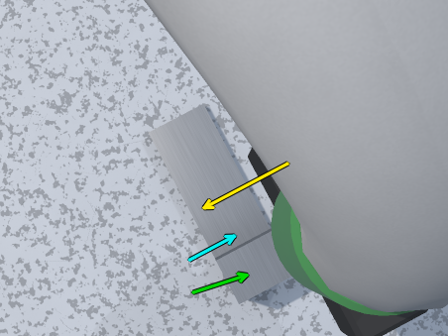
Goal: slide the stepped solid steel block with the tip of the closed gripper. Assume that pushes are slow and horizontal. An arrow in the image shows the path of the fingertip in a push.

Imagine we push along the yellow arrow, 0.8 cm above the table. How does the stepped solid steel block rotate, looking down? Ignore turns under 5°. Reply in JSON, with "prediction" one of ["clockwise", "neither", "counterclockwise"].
{"prediction": "counterclockwise"}
